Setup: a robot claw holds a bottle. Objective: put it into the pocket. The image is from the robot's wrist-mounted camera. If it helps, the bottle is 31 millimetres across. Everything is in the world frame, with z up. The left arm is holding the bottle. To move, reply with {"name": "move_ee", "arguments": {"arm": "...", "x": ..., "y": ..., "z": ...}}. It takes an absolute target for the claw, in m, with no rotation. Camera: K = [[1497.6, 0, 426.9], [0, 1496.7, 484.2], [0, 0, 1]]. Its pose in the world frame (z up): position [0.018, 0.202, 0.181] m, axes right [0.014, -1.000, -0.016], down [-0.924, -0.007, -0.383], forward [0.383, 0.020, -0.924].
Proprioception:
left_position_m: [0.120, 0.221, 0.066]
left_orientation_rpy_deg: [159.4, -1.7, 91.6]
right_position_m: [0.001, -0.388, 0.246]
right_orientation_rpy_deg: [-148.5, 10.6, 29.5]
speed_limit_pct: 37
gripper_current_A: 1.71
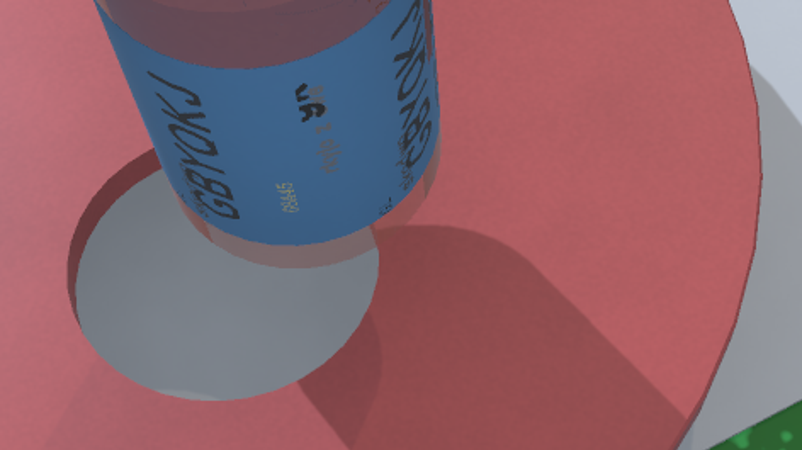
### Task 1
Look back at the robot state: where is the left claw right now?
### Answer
[0.120, 0.221, 0.066]
